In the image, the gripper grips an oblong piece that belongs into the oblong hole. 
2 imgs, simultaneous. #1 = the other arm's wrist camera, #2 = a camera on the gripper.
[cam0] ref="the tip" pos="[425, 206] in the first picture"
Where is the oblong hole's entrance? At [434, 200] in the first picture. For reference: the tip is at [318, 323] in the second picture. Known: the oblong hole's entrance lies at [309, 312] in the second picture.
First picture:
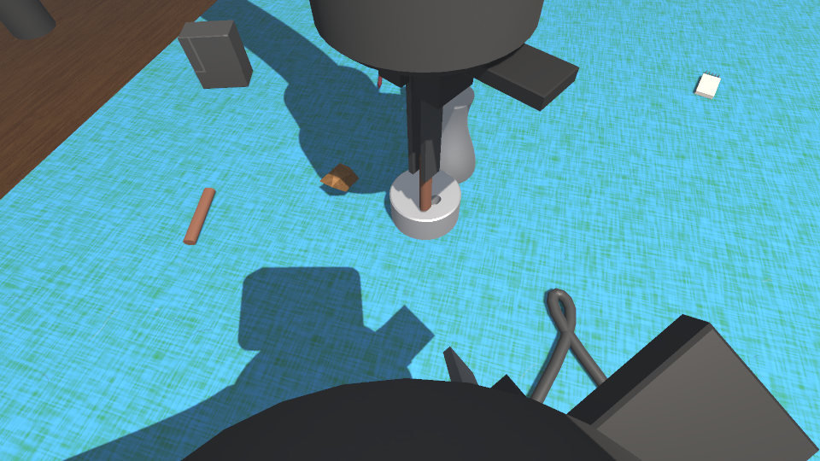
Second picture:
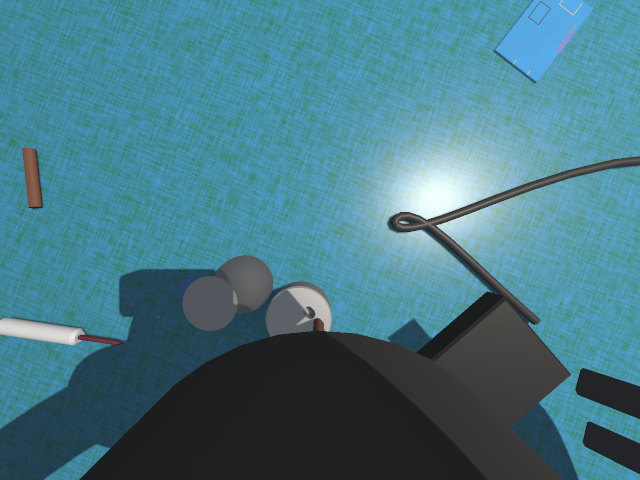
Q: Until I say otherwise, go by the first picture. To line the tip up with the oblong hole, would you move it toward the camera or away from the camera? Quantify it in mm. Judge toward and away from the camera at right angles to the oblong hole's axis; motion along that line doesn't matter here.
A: away, 7 mm

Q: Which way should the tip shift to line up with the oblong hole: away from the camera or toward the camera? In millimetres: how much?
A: away, 7 mm

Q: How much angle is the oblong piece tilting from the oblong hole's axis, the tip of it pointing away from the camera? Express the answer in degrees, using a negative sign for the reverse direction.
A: 0

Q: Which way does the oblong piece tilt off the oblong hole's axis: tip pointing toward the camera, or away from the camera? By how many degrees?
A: 0°
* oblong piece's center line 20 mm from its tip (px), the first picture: [425, 185]
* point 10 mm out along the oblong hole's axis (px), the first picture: [435, 189]
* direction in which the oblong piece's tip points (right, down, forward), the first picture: [0.02, 0.57, 0.82]
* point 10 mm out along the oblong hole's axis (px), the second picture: [308, 317]
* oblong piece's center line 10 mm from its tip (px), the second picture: [318, 329]
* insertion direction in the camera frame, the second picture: [0.00, 0.00, 1.00]
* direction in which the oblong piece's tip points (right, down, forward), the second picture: [0.00, 0.00, 1.00]
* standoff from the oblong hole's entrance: 2 mm
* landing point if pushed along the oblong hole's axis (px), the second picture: [318, 322]
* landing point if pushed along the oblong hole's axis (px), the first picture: [425, 209]
